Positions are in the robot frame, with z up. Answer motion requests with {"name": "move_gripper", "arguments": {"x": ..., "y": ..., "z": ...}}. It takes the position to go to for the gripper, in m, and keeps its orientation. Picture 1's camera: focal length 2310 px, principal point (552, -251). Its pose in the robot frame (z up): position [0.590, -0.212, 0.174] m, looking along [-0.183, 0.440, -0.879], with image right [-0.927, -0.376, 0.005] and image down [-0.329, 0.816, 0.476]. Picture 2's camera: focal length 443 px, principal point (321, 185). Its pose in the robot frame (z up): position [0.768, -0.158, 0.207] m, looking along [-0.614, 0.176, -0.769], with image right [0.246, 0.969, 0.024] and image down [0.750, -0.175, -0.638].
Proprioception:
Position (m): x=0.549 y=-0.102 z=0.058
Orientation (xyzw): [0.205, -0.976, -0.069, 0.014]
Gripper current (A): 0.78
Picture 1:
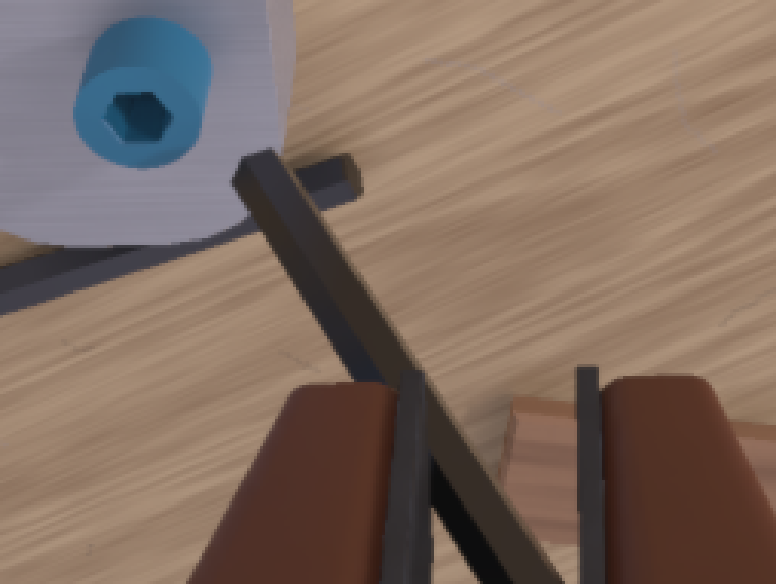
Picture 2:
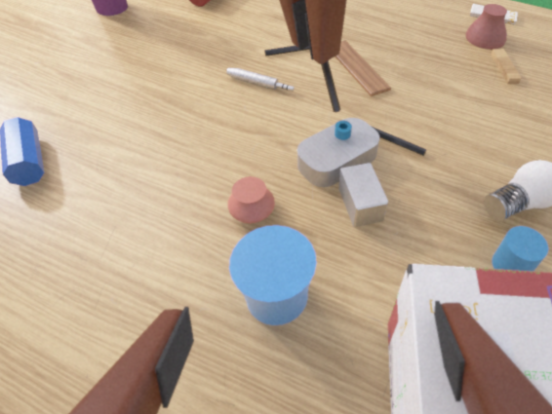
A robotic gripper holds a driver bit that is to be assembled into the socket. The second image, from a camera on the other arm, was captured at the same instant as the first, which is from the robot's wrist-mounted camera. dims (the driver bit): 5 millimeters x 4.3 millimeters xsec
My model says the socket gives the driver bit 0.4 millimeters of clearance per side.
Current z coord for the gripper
0.058
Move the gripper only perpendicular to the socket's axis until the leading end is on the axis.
{"name": "move_gripper", "arguments": {"x": 0.559, "y": -0.101, "z": 0.058}}
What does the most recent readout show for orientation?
[0.205, -0.976, -0.069, 0.014]
